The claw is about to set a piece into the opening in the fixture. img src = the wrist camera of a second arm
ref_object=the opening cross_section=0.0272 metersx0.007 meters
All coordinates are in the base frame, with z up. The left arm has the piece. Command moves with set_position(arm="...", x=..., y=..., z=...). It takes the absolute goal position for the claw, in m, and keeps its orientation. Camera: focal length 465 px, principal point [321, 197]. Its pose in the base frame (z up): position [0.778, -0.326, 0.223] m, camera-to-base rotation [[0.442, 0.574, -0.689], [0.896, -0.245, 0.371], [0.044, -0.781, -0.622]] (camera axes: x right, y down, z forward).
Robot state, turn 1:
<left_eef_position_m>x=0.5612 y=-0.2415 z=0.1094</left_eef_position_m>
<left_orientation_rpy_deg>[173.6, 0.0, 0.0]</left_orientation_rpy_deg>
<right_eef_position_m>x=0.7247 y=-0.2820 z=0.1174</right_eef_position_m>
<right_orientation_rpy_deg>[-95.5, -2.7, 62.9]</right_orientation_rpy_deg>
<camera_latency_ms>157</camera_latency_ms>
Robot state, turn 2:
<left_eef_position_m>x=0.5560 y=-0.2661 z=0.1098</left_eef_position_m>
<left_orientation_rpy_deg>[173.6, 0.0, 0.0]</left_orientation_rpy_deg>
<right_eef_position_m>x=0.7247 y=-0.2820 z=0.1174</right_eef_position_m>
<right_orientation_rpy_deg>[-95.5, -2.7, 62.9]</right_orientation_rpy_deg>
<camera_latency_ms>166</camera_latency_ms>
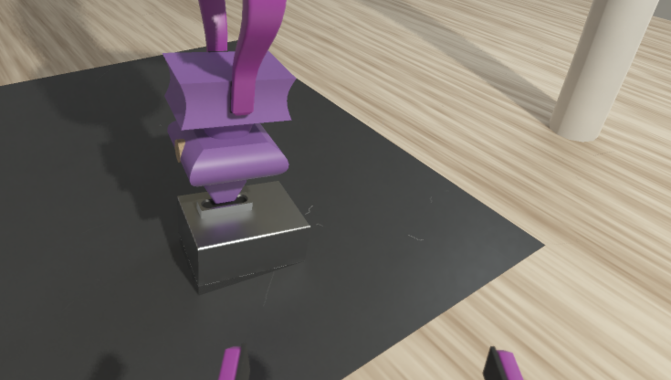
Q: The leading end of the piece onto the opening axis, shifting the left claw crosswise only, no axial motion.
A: set_position(arm="left", x=0.5560, y=-0.2661, z=0.1098)
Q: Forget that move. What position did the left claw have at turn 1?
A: x=0.5612 y=-0.2415 z=0.1094
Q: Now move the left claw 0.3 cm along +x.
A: set_position(arm="left", x=0.5590, y=-0.2661, z=0.1098)
